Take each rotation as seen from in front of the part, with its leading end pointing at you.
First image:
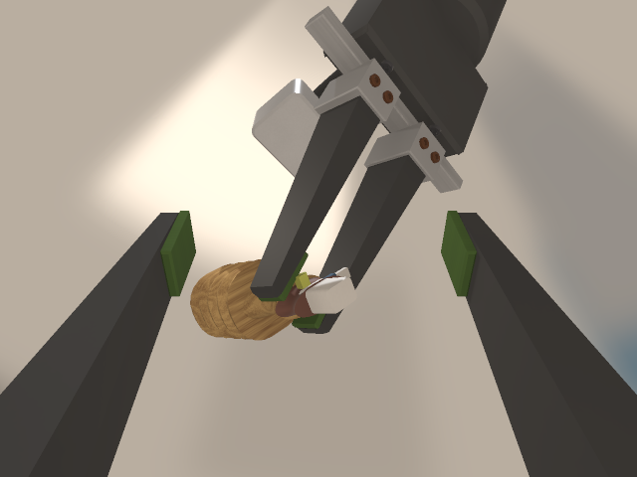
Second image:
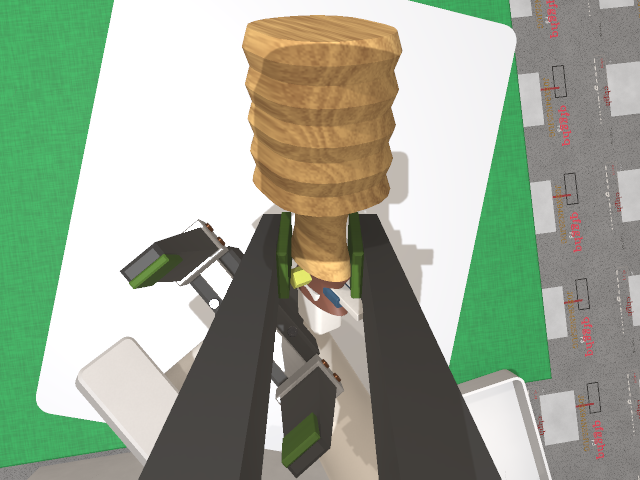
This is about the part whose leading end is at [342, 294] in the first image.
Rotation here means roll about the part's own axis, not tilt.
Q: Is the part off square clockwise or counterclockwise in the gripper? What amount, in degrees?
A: 30.7° clockwise
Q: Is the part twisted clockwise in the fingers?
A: yes
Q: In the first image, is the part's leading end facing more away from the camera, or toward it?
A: toward
